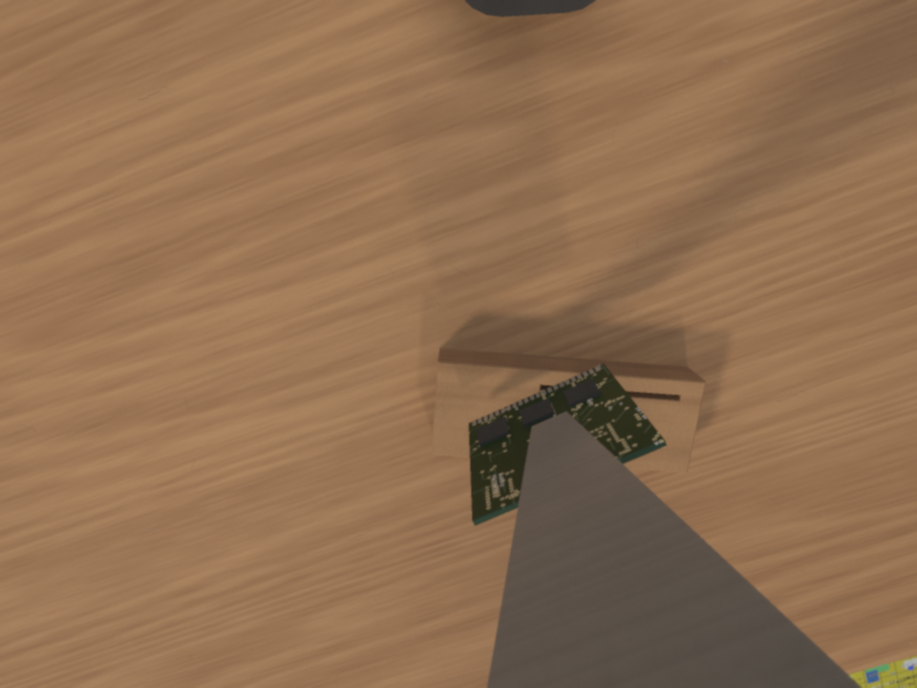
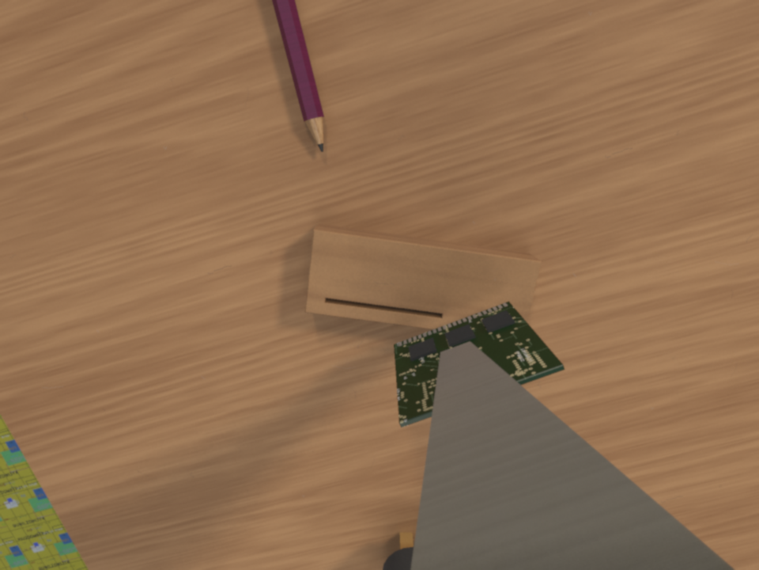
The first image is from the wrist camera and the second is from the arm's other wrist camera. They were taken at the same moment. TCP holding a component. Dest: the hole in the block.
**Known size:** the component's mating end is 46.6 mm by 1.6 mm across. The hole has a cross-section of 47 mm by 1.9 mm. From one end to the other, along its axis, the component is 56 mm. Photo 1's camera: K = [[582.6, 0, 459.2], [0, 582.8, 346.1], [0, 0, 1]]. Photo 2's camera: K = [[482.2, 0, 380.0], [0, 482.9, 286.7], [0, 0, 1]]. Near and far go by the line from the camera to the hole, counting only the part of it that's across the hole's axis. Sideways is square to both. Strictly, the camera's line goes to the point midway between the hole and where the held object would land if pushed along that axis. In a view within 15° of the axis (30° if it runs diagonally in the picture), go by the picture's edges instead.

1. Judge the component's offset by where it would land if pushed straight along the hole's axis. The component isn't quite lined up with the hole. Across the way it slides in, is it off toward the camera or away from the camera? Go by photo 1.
toward
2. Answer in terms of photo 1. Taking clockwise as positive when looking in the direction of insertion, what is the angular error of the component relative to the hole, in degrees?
-29.9°
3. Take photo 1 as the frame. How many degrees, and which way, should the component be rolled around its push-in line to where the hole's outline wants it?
29.9° clockwise.
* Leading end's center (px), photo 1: x=536, y=395
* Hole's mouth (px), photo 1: x=610, y=392
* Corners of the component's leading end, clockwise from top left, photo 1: x=469, y=422, x=602, y=363, x=604, y=368, x=471, y=426
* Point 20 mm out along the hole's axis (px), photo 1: x=627, y=416
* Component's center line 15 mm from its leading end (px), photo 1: x=542, y=413
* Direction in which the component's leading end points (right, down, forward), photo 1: [0.00, -0.27, 0.96]
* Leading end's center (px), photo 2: x=451, y=324
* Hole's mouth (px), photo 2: x=383, y=308
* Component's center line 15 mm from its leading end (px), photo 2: x=457, y=339
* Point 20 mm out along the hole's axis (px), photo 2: x=384, y=325
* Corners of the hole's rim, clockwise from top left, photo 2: x=325, y=298, x=442, y=313, x=441, y=318, x=325, y=302
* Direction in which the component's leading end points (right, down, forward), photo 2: [0.00, -0.27, 0.96]
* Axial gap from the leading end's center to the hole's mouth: 8.4 mm
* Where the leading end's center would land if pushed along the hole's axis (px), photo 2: x=448, y=317
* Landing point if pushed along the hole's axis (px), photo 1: x=532, y=386
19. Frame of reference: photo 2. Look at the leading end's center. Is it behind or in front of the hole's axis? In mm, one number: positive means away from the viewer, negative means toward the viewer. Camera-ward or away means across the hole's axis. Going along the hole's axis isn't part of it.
+9.4
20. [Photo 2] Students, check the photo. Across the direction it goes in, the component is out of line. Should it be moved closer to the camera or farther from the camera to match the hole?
Closer
